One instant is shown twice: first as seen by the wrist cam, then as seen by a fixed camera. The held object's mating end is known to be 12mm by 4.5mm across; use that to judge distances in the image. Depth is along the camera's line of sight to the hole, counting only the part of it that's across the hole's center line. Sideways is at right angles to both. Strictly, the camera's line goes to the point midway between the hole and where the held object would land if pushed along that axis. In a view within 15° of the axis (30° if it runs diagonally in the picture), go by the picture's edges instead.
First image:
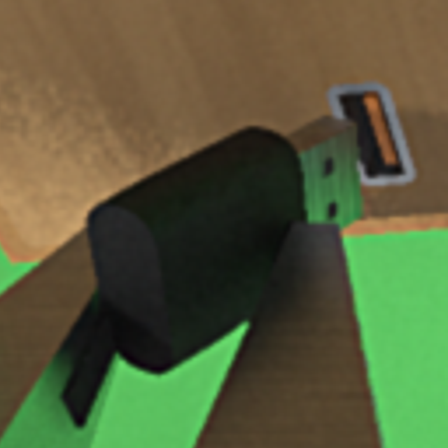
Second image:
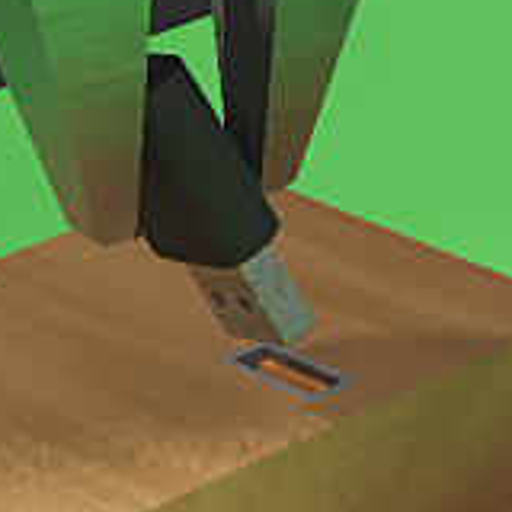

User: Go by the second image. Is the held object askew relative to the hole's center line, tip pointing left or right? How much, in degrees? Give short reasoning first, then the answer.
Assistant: Tip at (272, 330)
20 mm back along its center line: (181, 179)
If it were straight, that would be at (269, 155)
The difference has a component of 88.3 px left
At about 9.61 px/mm, that's 88.3 / 9.61 = 9.2 mm
Its tail end leans asin(9.2 / 20) = 27° that way, so its tip points right
Answer: Right, 27 deg
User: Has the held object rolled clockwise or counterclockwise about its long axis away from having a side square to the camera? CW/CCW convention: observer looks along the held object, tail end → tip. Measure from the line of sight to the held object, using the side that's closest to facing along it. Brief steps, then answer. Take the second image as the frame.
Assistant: Across its tip, its midline runs from (257, 343) to (286, 317)
Square to the camera, that would run from (254, 341) to (289, 319)
So it's rolled about 24° counterclockwise
Answer: Counterclockwise
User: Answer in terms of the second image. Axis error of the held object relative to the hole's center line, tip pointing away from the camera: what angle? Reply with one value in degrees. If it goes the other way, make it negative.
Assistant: +3
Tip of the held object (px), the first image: (344, 166)
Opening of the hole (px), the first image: (372, 135)
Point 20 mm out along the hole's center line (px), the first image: (339, 249)
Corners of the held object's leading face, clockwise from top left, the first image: (324, 113), (357, 121), (364, 217), (331, 209)
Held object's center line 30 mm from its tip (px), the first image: (155, 278)
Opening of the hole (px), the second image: (287, 370)
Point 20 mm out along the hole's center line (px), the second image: (285, 199)
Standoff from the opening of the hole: 5.6 mm
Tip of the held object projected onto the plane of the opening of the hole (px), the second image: (272, 377)
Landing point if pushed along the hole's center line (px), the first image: (353, 137)
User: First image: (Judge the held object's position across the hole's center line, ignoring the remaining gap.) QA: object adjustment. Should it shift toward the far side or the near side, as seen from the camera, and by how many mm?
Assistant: Near side, 1.1 mm
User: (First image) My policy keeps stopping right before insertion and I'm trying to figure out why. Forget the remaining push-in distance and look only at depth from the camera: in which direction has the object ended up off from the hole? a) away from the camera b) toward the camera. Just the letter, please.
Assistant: a
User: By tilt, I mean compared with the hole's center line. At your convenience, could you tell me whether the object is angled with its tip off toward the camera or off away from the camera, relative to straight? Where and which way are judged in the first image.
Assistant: Away
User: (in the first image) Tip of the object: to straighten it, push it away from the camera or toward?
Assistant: Toward
